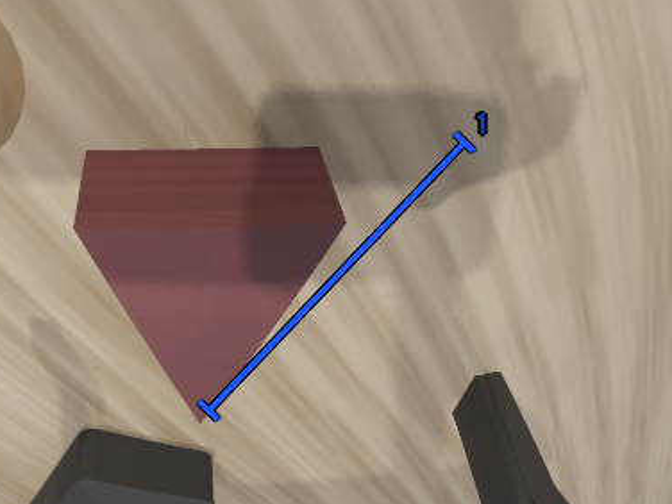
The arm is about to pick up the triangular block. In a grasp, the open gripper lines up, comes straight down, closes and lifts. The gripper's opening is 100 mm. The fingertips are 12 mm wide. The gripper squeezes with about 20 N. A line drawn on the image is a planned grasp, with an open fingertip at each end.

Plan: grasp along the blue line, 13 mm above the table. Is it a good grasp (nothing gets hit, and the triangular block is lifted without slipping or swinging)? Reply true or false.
false
